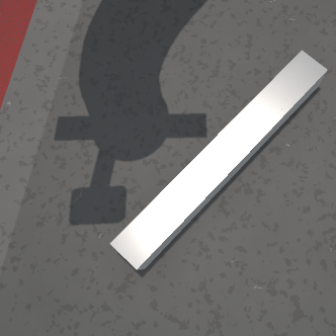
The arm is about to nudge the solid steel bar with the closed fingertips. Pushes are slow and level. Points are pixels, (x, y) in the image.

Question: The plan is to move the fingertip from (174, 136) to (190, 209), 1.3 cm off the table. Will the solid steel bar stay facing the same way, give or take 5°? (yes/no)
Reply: no
